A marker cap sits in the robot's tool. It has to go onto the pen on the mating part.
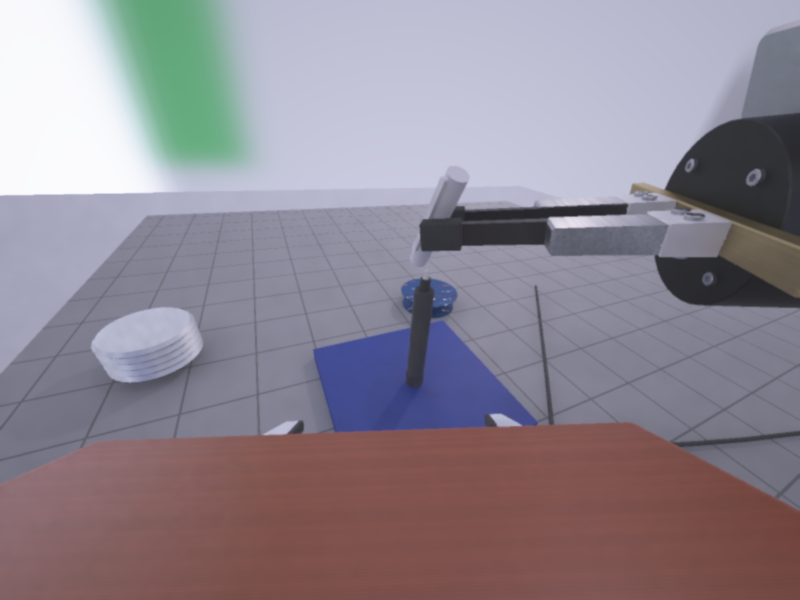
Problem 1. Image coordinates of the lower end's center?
[418, 260]
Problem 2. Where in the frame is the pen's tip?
[426, 270]
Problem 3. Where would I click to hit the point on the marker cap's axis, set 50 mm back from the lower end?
[453, 183]
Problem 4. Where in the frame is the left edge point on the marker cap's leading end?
[409, 258]
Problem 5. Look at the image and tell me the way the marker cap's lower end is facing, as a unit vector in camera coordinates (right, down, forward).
[-0.25, 0.49, 0.83]
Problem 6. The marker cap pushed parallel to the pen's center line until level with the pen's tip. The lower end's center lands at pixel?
[417, 268]
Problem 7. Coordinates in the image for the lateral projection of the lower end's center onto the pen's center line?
[427, 262]
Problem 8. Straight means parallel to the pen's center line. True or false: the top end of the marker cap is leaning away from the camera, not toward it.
False
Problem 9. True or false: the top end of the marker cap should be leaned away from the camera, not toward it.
True
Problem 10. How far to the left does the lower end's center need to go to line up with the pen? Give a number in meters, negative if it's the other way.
-0.005
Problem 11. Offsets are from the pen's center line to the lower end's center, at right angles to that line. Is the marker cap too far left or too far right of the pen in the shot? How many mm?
Left, 5 mm
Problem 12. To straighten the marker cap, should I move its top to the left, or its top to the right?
Top to the left
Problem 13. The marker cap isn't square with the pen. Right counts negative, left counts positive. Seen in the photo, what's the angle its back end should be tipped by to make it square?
13°
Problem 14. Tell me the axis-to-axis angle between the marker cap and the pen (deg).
29 deg
